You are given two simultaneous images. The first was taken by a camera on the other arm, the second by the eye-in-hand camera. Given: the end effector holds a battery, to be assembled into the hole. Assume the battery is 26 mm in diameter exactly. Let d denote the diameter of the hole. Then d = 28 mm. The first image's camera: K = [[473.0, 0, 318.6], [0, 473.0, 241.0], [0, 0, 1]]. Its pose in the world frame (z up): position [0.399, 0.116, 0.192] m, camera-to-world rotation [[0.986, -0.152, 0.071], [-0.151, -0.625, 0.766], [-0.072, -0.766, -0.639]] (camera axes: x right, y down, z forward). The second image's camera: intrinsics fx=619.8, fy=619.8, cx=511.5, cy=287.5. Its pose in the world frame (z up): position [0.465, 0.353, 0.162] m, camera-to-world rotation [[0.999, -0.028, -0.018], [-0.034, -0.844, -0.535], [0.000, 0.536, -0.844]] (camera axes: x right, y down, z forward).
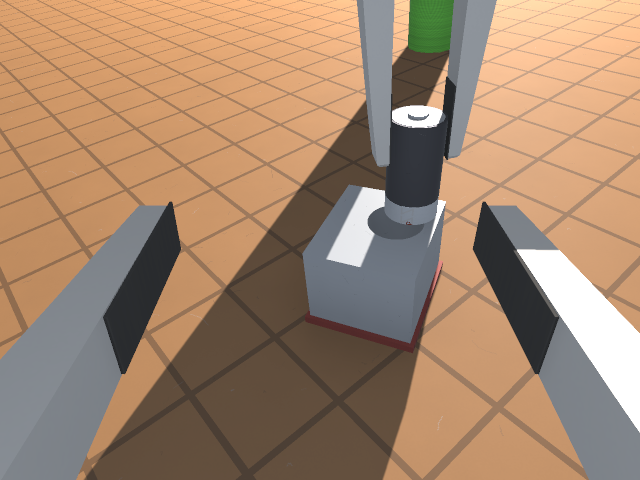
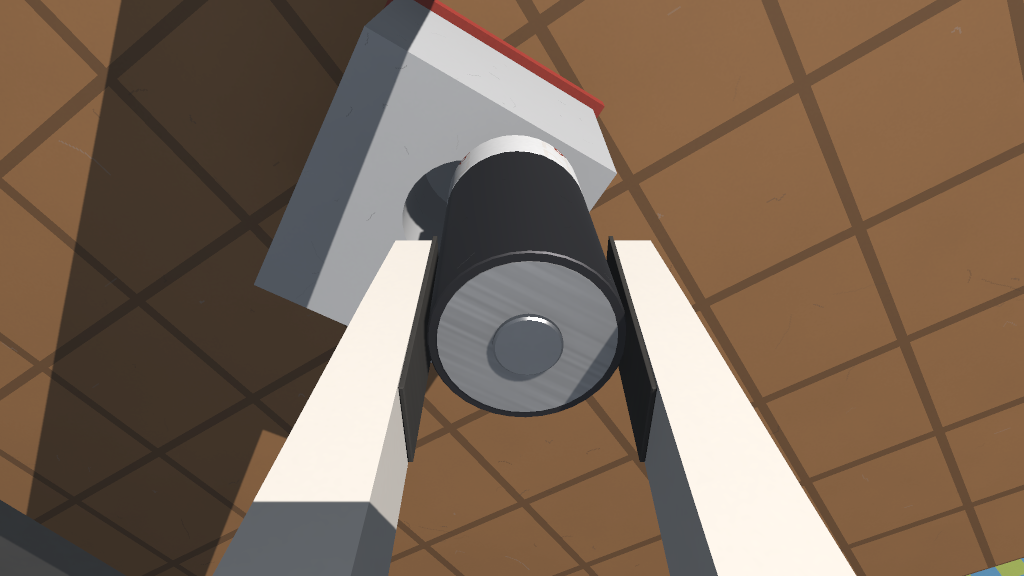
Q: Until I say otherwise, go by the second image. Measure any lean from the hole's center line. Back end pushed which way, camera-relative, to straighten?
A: Away from the camera.

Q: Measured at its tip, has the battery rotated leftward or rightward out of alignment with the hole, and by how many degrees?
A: Leftward, 2°

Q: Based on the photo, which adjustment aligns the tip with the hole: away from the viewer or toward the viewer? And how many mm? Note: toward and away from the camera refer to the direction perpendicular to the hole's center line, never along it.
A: 6.7 mm away

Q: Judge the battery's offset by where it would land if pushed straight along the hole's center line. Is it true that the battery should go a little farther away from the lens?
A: Yes
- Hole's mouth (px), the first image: (395, 221)
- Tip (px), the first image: (410, 210)
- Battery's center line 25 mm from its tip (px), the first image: (414, 166)
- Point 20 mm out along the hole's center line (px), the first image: (397, 187)
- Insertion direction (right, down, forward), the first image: [0.07, 0.77, 0.64]
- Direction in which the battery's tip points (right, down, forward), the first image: [0.05, 0.80, 0.60]
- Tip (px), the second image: (514, 199)
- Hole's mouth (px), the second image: (470, 224)
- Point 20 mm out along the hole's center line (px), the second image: (464, 275)
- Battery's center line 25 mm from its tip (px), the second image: (519, 255)
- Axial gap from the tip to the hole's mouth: 0.8 mm
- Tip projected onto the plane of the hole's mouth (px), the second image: (514, 197)
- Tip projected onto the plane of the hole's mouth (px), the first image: (410, 212)
